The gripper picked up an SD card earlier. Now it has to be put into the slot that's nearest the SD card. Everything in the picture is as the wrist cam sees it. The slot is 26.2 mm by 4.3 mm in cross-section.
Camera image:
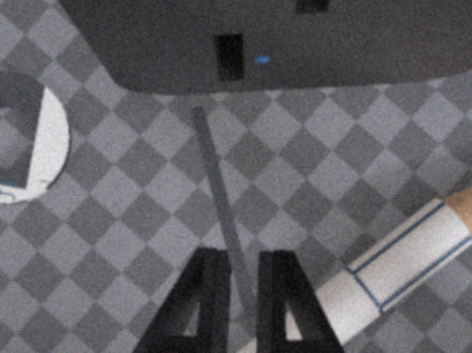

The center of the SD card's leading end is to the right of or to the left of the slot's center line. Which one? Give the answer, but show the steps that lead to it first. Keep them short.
Leading end at (201, 123), slot at (230, 60)
Gap along the axis ≈ 8.3 mm
Pushed straight in, it lands at (198, 72)
Its miss has a component of 31.9 px to the left
Scale that way ≈ 6.27 px/mm
Offset = 31.9 / 6.27 = 5.1 mm
Answer: left
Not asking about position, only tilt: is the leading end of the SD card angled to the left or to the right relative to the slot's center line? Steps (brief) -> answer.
Leading end at (201, 123)
30 mm back along its center line: (248, 300)
If it were straight, that would be at (211, 306)
The difference has a component of 37.3 px to the right
At about 6.13 px/mm, that's 37.3 / 6.13 = 6.1 mm
Its rear end leans asin(6.1 / 30) = 12° that way, so its leading end points to the left
Answer: left
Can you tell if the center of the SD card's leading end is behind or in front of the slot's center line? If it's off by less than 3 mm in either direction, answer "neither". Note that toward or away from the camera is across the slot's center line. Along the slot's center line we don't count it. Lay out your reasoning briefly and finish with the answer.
Leading end at (201, 123), slot at (230, 60)
Gap along the axis ≈ 8.3 mm
Pushed straight in, it lands at (198, 72)
Its miss has a component of 11.2 px away from the viewer
Scale that way ≈ 1.69 px/mm
Offset = 11.2 / 1.69 = 6.6 mm
Answer: behind
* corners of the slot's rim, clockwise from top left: (212, 34), (243, 33), (244, 80), (219, 81)
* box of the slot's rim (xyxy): [212, 33, 244, 81]
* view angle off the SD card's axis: 79°
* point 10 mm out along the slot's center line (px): (233, 124)
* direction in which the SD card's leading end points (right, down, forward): [-0.26, -0.97, 0.01]
